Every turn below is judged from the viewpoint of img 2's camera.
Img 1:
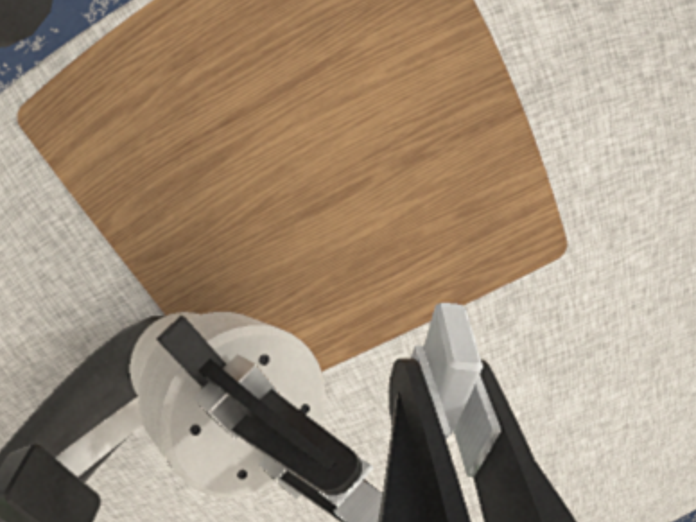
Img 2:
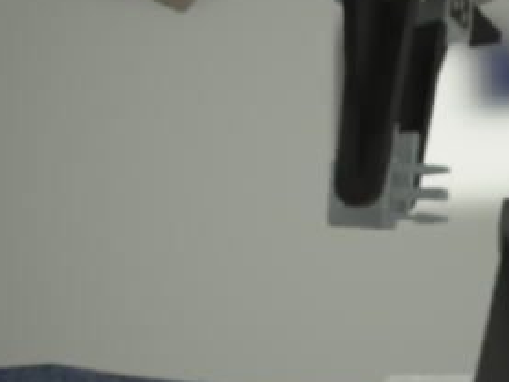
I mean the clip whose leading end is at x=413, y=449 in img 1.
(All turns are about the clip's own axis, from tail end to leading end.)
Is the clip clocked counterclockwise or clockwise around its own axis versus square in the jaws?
Counterclockwise
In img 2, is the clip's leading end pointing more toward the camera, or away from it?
Toward
